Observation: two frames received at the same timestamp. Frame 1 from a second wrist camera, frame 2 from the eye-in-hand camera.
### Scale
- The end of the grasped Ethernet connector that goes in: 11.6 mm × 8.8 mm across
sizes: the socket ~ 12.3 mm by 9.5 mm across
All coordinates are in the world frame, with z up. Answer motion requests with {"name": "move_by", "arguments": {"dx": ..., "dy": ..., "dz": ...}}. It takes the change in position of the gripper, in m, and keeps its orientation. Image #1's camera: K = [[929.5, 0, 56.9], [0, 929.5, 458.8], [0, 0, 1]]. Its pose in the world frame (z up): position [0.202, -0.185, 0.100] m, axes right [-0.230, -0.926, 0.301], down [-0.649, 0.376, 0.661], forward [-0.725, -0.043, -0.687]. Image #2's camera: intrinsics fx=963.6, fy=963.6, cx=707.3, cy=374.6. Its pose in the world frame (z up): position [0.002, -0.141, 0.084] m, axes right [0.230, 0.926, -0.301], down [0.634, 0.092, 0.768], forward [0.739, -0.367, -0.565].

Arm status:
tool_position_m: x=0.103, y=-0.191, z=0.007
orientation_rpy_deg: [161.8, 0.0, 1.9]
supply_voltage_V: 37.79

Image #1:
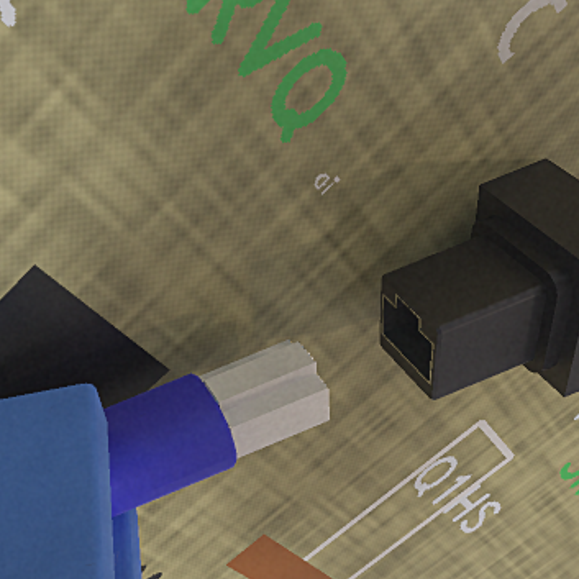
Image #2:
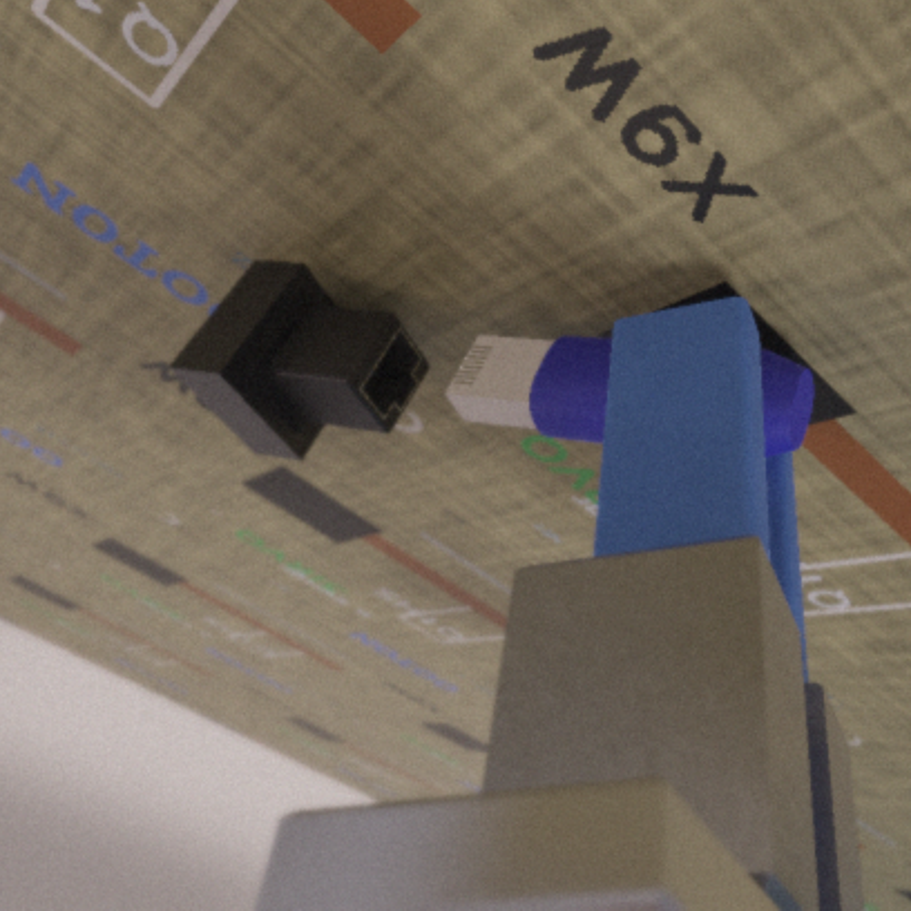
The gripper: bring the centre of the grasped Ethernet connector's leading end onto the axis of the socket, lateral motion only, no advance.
{"name": "move_by", "arguments": {"dx": 0.001, "dy": 0.000, "dz": 0.000}}
